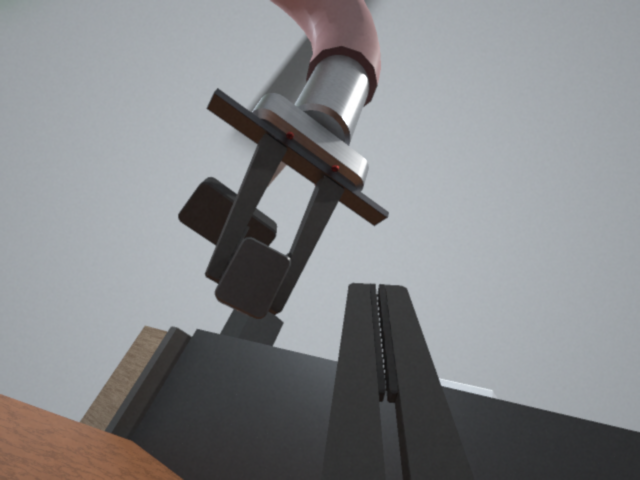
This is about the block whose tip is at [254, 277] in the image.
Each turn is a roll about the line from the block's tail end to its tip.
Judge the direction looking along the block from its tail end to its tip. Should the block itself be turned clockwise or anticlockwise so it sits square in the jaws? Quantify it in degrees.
2° anticlockwise

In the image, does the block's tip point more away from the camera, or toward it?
Toward
